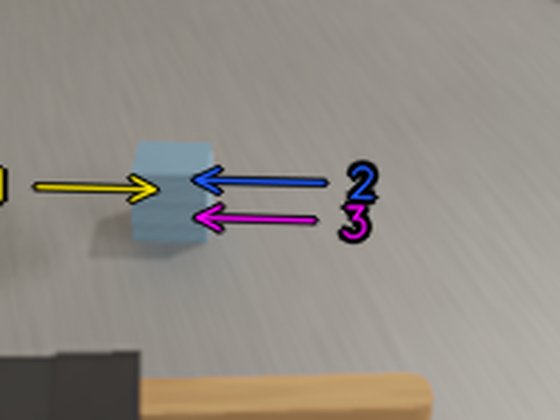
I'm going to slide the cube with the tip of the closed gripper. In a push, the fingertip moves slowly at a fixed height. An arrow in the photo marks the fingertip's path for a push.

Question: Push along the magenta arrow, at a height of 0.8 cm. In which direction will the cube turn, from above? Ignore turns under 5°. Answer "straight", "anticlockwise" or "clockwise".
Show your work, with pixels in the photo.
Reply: The push goes from (314, 220) to (197, 217).
In the photo, it goes mostly left.
The center of mass is at (172, 191). Projected to the push's height, it's at (172, 204).
The push's line passes below the center of mass.
Pushing left, below the center of mass, turns it clockwise.
Answer: clockwise
